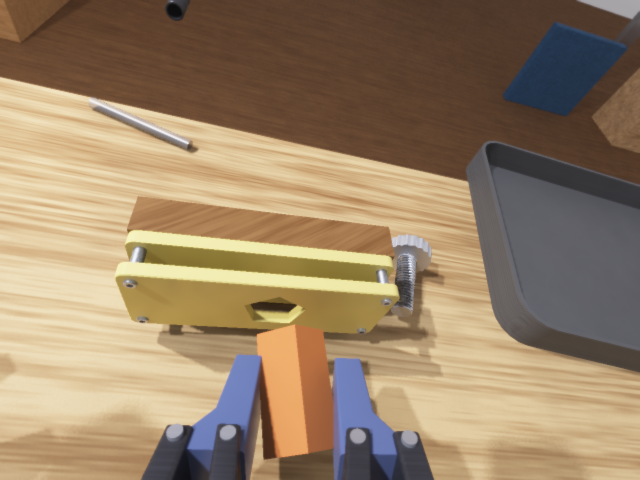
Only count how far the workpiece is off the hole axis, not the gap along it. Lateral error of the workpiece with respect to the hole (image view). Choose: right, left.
Right

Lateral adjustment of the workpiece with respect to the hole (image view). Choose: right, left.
Left

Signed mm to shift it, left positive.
6.2 mm

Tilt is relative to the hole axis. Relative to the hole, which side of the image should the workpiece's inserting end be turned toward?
Right

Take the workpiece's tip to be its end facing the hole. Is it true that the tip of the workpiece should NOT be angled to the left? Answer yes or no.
yes

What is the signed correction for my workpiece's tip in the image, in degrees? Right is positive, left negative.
6°

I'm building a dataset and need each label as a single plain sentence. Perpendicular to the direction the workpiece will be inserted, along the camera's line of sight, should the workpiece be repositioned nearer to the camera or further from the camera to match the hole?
It should be repositioned further from the camera.

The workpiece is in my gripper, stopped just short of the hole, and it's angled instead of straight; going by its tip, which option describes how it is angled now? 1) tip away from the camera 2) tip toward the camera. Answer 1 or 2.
2

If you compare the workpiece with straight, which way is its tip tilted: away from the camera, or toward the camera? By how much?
Toward the camera, 6 degrees

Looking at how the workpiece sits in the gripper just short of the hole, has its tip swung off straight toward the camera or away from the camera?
Its tip has swung 6° toward the camera.
